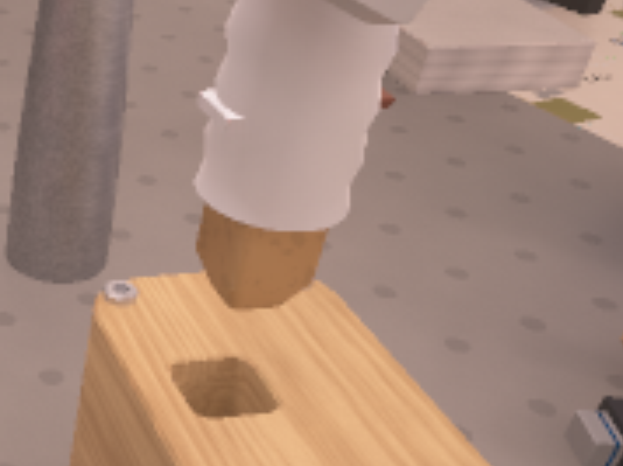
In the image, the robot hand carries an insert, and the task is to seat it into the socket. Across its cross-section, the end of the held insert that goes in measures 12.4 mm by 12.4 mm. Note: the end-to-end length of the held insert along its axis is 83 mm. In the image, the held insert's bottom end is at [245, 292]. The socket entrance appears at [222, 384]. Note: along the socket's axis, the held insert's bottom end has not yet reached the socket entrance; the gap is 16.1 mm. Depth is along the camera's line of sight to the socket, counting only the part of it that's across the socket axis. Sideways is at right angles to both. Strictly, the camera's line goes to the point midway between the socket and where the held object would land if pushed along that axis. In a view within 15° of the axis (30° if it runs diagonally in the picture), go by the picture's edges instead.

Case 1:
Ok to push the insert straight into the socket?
Yes. It's lined up and straight, so slide it straight in.

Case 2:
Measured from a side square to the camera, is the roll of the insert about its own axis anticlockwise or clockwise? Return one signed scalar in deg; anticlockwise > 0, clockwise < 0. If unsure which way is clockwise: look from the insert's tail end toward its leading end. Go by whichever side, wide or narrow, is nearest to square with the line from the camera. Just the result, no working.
32

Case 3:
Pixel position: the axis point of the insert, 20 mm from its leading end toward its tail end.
[278, 159]

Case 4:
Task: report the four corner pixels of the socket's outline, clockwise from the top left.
[164, 361], [245, 353], [284, 408], [198, 417]

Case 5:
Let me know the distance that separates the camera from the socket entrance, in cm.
16.0 cm

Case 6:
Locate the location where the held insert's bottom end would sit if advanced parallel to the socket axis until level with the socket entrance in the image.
[222, 384]
